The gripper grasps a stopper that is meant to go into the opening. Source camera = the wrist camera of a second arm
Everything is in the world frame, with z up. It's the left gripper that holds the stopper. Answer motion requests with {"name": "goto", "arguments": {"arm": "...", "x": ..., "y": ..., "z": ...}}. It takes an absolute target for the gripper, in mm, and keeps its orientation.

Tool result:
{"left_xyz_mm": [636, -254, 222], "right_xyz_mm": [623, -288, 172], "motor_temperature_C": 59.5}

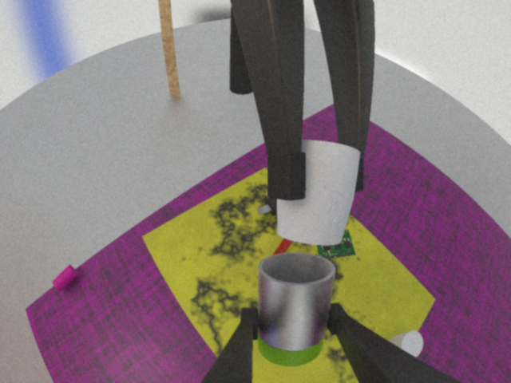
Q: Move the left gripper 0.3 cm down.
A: {"name": "goto", "arguments": {"arm": "left", "x": 636, "y": -254, "z": 219}}
